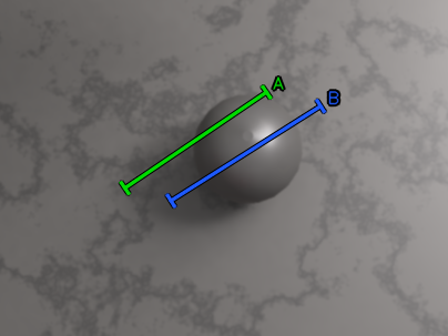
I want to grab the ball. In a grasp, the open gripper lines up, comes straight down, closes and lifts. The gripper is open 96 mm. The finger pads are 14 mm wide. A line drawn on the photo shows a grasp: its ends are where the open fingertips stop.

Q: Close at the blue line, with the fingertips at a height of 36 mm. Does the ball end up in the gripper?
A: Yes
